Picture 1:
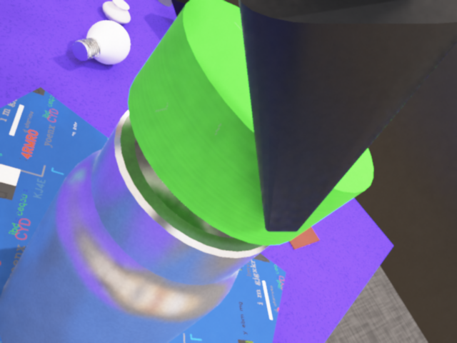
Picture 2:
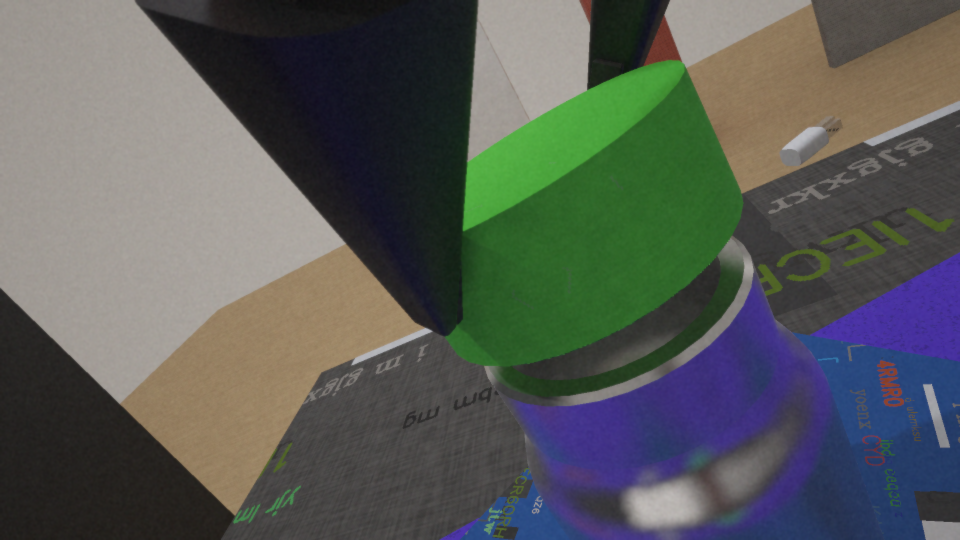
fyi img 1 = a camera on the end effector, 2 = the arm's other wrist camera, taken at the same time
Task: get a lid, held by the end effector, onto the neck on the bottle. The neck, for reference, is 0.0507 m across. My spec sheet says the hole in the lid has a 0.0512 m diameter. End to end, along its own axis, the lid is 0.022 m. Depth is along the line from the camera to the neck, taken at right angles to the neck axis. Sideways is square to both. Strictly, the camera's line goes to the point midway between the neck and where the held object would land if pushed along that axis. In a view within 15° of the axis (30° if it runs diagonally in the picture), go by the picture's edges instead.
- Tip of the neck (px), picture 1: (208, 168)
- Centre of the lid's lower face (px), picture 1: (227, 146)
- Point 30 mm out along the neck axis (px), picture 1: (281, 86)
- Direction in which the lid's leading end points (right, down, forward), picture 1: [-0.62, 0.57, 0.54]
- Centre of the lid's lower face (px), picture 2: (580, 259)
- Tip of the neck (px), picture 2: (601, 298)
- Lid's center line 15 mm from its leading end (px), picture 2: (539, 187)
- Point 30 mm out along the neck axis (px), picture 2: (526, 155)
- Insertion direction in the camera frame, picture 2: [0.49, 0.80, 0.35]
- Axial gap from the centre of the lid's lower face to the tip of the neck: 9.0 mm
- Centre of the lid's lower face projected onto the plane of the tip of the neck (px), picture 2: (601, 298)
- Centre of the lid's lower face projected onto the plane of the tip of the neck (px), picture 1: (208, 168)
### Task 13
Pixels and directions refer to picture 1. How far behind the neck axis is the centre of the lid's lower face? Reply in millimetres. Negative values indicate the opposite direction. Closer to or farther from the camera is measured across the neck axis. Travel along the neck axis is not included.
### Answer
0.1
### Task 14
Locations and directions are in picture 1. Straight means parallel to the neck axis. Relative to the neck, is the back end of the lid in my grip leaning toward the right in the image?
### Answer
Yes
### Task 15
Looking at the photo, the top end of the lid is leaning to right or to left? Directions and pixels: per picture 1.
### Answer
right
